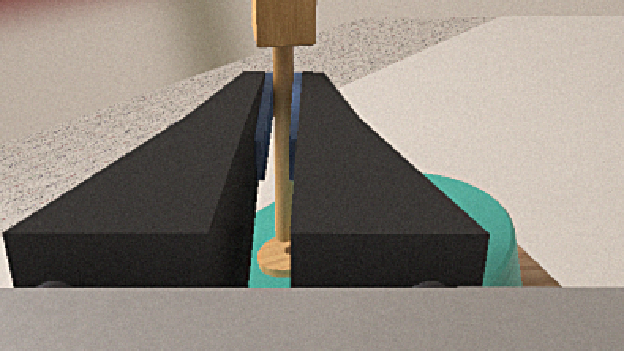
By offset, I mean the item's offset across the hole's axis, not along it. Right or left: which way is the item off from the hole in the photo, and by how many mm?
Left, 2 mm

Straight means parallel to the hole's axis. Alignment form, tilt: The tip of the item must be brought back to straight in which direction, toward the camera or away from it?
The tip must be brought back 12° toward the camera.

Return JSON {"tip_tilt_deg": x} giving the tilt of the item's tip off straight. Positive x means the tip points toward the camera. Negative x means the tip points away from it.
{"tip_tilt_deg": -12}

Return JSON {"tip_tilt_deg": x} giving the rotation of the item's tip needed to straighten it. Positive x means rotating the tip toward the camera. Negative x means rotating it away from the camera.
{"tip_tilt_deg": 12}

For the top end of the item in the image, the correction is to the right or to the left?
left
